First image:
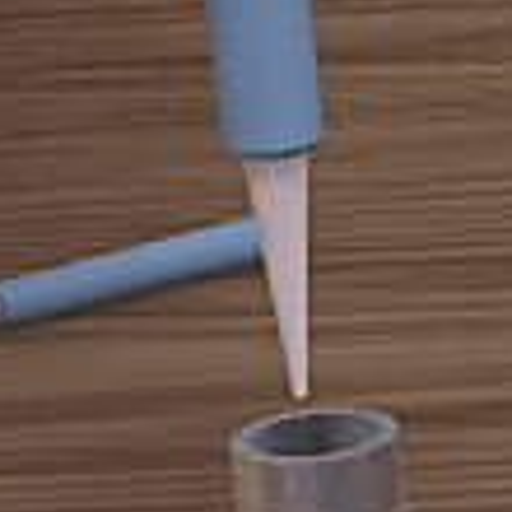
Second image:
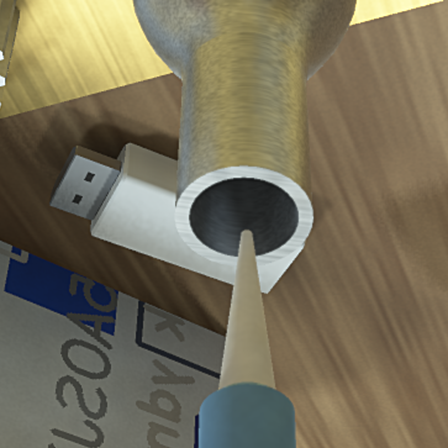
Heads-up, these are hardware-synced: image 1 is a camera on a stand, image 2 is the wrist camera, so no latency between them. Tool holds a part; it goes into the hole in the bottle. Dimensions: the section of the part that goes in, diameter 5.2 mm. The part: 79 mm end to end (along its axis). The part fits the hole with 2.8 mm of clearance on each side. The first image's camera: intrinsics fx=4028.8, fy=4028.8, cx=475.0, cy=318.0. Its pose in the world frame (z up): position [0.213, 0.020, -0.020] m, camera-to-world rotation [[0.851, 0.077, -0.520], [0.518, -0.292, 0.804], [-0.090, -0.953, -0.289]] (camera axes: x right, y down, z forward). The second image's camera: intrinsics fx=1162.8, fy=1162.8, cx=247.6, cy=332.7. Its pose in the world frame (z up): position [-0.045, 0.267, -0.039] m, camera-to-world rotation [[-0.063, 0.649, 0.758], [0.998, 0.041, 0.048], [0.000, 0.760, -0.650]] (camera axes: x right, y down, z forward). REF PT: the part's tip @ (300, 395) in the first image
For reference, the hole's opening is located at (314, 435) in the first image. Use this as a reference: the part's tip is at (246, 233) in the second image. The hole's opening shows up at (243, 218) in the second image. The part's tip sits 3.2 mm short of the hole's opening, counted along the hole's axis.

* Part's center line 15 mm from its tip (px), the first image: (281, 216)
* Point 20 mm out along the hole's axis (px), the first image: (288, 196)
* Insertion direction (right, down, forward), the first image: [0.09, 0.95, 0.29]
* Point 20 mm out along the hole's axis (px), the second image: (243, 378)
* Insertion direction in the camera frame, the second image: [0.00, -0.76, 0.65]
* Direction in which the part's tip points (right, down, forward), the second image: [0.00, -0.76, 0.65]
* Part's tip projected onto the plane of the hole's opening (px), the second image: (246, 210)
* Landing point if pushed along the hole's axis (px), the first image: (304, 432)
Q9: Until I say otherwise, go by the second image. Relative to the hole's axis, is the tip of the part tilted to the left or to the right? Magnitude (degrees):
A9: 0.1° left
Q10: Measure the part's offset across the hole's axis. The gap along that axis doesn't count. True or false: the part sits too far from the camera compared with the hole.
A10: False
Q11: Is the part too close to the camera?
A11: Yes.
